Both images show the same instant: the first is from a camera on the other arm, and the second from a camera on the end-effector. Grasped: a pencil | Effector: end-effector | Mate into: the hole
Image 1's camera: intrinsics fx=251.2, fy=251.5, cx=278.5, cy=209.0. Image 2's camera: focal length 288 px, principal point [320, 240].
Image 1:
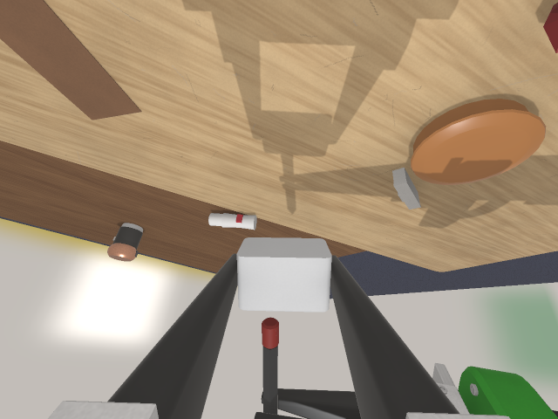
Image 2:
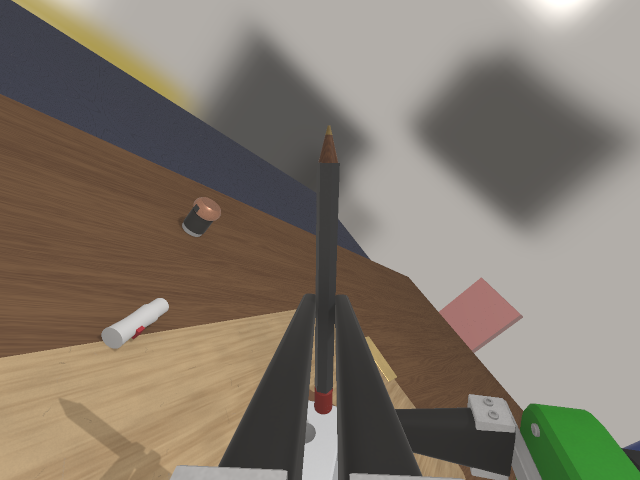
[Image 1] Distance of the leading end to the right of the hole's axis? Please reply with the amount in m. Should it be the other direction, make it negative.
-0.0056
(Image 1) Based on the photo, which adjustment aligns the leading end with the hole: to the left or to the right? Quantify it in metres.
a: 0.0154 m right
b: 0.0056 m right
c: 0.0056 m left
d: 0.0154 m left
b
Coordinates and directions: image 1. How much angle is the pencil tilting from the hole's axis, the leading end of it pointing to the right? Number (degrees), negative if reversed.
0
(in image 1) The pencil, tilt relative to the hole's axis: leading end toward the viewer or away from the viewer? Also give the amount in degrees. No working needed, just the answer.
0 deg
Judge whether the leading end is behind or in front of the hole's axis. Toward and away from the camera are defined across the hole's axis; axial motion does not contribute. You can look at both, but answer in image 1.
In front
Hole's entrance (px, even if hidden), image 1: [281, 292]
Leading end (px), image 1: [270, 321]
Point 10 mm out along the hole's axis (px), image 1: [281, 309]
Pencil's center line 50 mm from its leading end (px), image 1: [270, 402]
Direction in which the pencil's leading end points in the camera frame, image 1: [0.00, -0.98, -0.21]
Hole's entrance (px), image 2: [304, 432]
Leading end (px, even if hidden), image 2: [323, 408]
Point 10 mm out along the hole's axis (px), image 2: [304, 416]
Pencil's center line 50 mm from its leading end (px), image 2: [325, 318]
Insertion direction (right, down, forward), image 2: [-0.01, 0.96, 0.28]
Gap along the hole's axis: 0.0117 m
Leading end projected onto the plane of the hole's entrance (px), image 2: [322, 426]
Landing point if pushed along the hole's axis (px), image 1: [270, 300]
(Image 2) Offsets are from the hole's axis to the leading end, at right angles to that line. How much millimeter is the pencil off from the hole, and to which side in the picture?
9.1 mm to the right
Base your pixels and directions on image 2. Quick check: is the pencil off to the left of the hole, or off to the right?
It's off to the right.
